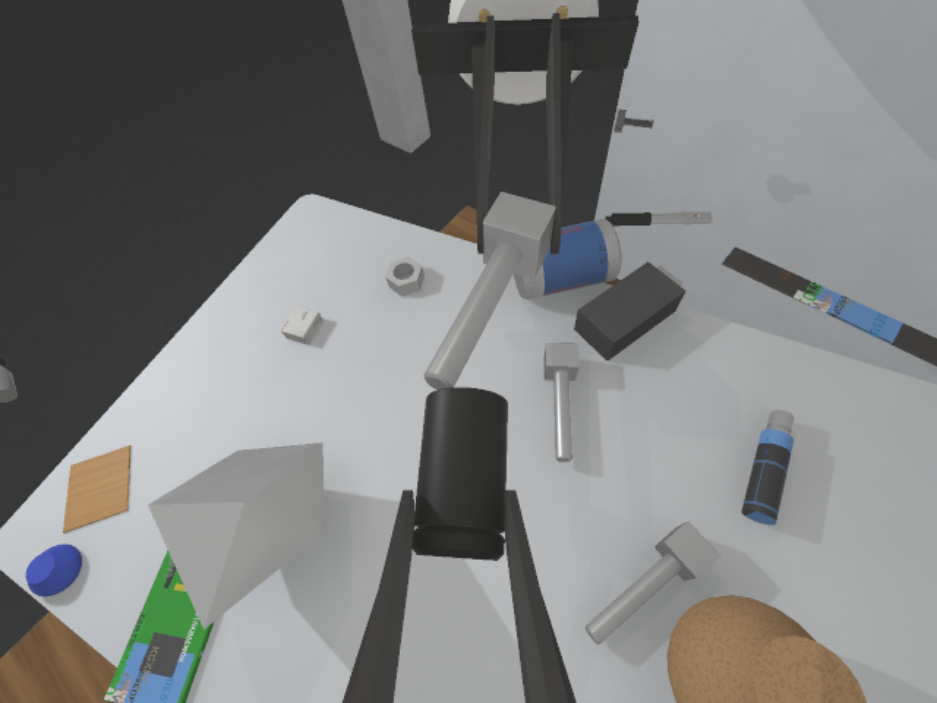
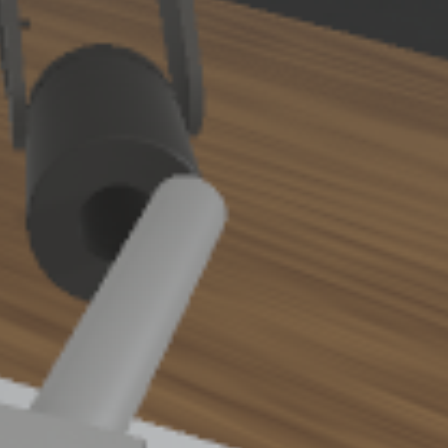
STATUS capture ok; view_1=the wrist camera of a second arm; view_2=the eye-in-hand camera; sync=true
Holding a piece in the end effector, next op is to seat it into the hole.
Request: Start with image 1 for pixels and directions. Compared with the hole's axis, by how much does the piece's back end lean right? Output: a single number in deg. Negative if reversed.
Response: 21
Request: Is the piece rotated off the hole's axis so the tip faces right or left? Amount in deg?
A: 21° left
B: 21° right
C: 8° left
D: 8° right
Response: A
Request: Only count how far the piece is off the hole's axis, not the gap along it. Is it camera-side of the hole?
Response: Yes.
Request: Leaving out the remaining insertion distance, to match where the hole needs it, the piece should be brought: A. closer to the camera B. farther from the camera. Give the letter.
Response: B
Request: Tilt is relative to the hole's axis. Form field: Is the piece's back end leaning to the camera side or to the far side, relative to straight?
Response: The back end leans 5° to the far side.
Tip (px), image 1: (436, 384)
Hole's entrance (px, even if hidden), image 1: (467, 400)
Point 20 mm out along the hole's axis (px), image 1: (470, 341)
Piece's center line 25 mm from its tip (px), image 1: (471, 321)
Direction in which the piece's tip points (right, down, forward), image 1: [-0.42, 0.78, -0.46]
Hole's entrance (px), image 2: (119, 223)
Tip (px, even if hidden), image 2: (190, 206)
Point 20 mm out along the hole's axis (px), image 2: (130, 293)
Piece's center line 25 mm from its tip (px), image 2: (136, 309)
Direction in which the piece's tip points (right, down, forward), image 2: [0.36, -0.37, 0.85]
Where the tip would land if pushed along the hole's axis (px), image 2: (187, 195)
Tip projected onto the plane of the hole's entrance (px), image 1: (435, 395)
